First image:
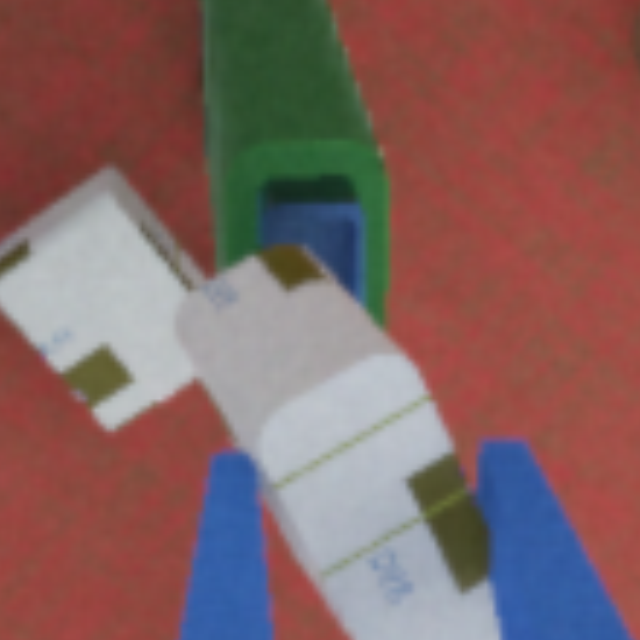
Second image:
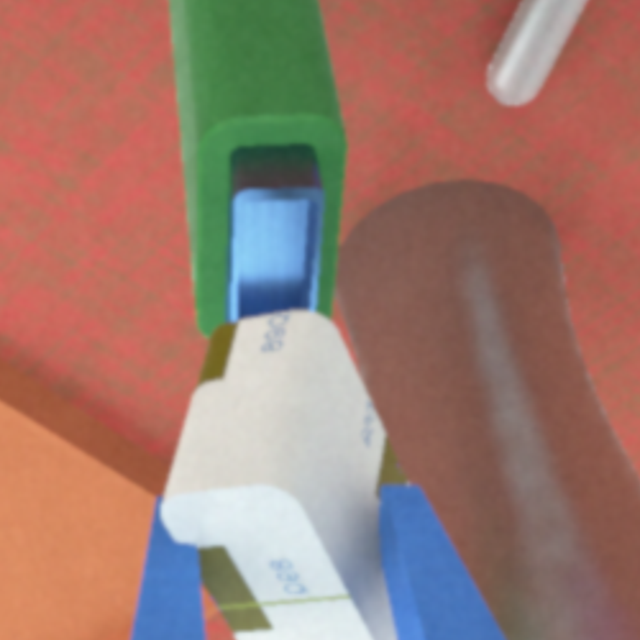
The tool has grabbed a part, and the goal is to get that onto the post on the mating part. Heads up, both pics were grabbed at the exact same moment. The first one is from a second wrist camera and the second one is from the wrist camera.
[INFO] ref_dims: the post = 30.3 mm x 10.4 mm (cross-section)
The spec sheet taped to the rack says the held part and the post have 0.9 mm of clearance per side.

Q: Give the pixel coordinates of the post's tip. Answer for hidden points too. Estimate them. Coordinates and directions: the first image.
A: x=314, y=335

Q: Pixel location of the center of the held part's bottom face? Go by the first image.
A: x=302, y=408

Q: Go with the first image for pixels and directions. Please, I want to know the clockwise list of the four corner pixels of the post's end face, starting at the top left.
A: x=263, y=205, x=363, y=202, x=361, y=456, x=268, y=461

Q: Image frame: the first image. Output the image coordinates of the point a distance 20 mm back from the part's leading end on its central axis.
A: x=378, y=508

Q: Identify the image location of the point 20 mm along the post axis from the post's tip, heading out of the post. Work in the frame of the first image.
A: x=331, y=423

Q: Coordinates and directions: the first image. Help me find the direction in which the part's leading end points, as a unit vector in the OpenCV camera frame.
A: [-0.30, -0.41, 0.86]

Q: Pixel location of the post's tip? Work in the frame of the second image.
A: x=274, y=285

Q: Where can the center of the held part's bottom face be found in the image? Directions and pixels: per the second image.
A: x=316, y=424

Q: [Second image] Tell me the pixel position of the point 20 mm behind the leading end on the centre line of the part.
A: x=288, y=561

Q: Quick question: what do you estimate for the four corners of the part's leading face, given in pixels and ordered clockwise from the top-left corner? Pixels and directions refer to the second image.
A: x=199, y=325, x=326, y=303, x=424, y=515, x=308, y=527

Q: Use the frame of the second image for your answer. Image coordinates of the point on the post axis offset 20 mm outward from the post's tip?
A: x=291, y=406

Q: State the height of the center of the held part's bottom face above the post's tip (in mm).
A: 20.9 mm

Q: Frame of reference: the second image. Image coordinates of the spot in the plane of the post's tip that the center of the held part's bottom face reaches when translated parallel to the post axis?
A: x=297, y=298

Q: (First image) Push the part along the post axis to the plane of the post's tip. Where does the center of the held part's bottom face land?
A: x=286, y=317

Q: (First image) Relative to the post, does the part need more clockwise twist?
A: Yes.

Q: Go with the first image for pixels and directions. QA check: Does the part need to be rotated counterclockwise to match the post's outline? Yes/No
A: No

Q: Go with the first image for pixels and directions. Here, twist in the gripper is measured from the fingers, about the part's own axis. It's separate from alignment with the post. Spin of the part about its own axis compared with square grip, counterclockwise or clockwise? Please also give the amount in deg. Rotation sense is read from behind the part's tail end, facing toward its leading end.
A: Counterclockwise, 23°

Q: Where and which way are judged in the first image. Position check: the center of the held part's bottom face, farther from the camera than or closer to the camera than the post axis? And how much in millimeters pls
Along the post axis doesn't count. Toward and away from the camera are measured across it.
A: Closer, 2.6 mm

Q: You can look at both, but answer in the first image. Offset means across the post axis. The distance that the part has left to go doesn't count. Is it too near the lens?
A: Yes

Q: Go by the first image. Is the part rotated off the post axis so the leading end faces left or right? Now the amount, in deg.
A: Left, 15°

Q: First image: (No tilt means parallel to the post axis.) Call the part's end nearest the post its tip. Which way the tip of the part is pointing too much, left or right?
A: It points too much to the left.

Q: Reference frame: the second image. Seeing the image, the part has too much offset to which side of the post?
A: The right
